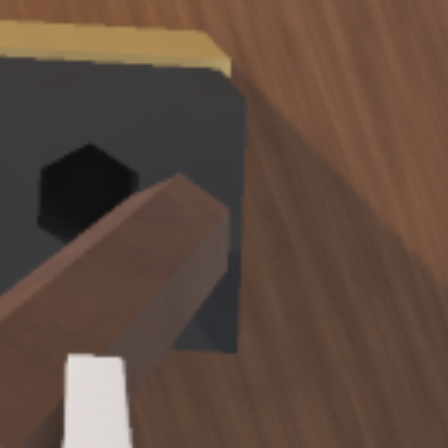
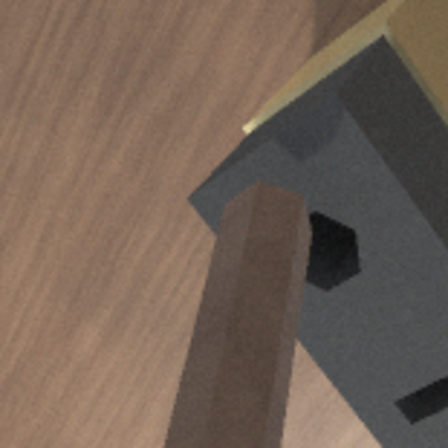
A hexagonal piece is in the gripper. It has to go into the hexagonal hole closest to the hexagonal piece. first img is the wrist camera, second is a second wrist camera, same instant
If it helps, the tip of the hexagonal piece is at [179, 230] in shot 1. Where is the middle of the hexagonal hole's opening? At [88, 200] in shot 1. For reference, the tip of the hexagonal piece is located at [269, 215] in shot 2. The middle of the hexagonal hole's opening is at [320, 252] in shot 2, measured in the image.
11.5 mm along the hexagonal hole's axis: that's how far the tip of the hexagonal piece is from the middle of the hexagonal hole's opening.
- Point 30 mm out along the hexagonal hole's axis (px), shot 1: [87, 243]
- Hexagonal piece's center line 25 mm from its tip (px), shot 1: [142, 268]
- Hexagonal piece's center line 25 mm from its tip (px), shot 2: [253, 294]
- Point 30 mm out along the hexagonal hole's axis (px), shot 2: [281, 316]
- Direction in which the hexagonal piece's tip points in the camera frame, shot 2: [0.13, -0.69, 0.72]
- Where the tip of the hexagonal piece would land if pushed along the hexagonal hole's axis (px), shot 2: [285, 194]
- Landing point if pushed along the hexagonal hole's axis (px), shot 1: [175, 214]
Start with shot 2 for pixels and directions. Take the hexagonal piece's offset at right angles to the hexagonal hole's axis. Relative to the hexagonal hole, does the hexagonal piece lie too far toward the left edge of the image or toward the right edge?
It lies too far toward the left edge.
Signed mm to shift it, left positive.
-8 mm
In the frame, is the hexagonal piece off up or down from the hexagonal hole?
up
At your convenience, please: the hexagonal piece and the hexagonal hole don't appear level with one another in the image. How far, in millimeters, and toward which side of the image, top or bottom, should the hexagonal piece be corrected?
Toward the bottom, 13 mm
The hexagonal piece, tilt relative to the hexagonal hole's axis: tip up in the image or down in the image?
Up
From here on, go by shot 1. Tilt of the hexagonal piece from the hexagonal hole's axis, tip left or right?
Right
